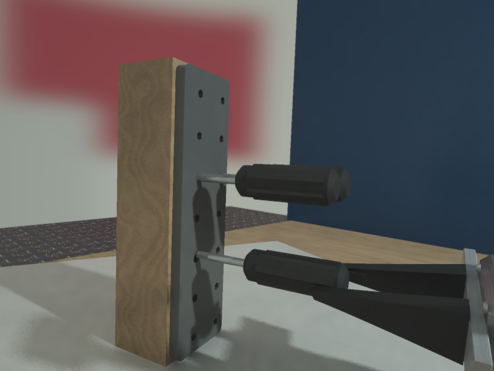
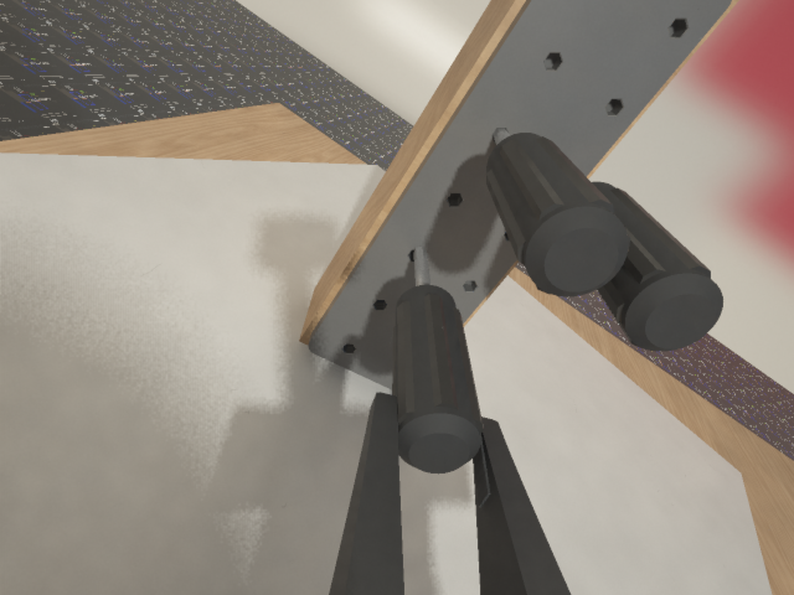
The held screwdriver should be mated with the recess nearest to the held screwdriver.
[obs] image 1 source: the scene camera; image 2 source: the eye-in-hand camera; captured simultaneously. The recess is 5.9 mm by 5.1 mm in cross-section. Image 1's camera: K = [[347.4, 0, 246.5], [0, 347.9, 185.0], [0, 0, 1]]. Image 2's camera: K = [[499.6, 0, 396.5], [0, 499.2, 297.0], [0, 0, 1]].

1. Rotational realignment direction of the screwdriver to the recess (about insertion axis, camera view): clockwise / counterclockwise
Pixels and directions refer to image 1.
clockwise
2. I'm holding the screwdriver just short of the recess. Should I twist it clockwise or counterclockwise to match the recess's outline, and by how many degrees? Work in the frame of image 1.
Clockwise, 14 degrees.
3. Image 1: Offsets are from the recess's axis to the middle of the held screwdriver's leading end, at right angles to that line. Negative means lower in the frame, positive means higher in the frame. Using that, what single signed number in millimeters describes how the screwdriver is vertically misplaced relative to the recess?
+3.1 mm
